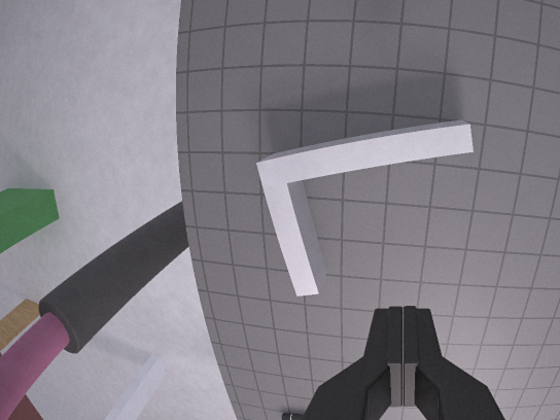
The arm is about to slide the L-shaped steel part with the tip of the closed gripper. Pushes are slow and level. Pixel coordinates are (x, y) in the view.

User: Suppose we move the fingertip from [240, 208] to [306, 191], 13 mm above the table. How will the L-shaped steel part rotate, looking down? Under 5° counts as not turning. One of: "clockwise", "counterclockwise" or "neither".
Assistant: neither
